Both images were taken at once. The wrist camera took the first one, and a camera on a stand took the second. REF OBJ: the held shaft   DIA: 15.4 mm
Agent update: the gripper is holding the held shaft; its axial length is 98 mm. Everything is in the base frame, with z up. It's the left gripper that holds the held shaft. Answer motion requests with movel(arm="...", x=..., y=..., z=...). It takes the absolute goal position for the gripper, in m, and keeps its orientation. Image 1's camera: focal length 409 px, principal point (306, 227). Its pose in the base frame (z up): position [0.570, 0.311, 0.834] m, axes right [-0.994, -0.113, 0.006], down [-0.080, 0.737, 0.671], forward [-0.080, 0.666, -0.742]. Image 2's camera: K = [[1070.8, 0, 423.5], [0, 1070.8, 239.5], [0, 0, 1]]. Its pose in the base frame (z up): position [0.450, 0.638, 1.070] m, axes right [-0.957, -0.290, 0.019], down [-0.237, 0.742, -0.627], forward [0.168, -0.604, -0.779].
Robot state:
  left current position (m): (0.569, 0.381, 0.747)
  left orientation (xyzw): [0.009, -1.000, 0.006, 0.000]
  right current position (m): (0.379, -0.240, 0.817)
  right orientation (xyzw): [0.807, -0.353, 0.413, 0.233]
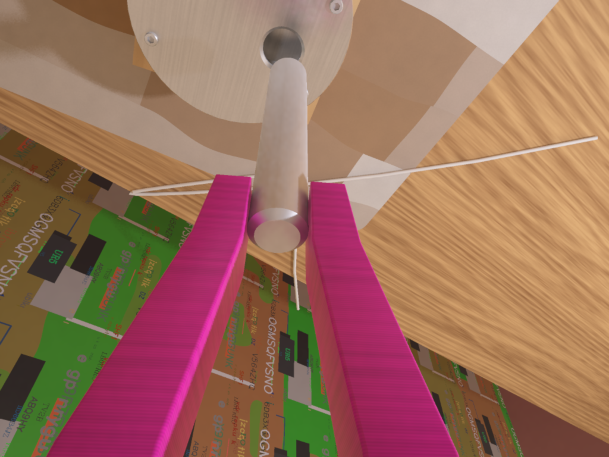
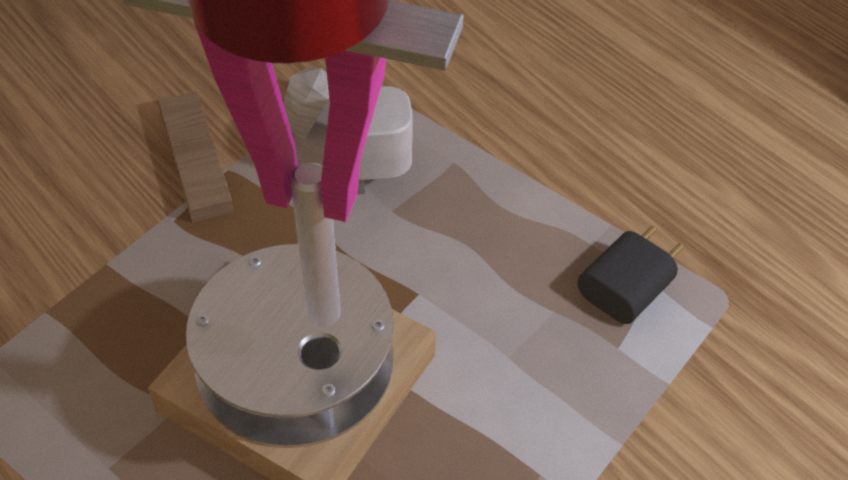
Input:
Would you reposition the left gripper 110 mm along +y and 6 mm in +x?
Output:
movel(arm="left", x=0.575, y=0.491, z=0.747)
